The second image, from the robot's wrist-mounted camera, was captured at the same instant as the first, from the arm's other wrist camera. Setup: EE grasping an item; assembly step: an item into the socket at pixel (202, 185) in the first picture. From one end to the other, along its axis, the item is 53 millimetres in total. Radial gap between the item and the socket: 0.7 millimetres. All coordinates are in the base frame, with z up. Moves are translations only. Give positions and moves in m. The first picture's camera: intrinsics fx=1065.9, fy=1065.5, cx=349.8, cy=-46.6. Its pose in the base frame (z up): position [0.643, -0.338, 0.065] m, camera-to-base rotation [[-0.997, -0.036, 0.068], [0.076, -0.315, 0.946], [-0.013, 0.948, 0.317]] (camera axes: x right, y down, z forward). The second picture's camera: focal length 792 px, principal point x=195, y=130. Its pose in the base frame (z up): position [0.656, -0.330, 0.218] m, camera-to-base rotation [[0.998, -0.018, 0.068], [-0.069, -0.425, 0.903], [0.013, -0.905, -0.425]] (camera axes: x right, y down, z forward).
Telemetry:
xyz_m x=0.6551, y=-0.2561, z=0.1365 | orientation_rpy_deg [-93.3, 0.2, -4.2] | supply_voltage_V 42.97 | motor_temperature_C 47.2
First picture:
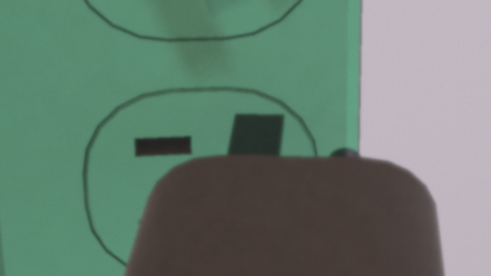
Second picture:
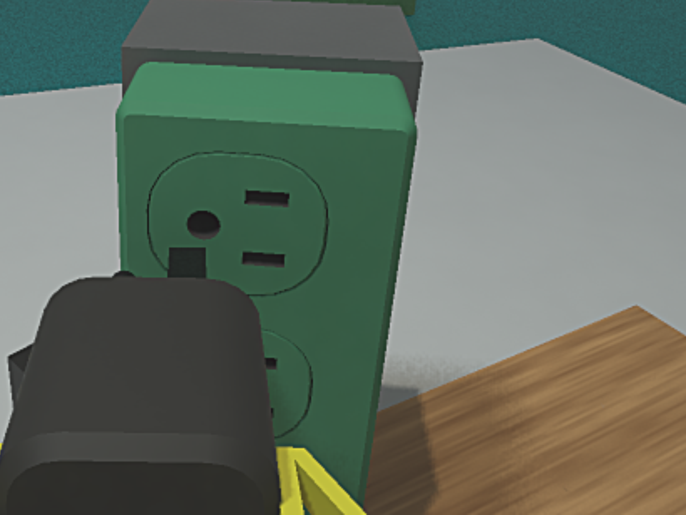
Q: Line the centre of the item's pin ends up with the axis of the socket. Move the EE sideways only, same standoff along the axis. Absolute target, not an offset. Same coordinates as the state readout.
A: x=0.6679, y=-0.2585, z=0.1440
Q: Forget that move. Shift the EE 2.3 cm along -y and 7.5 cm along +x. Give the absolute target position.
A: x=0.7301, y=-0.2791, z=0.1365
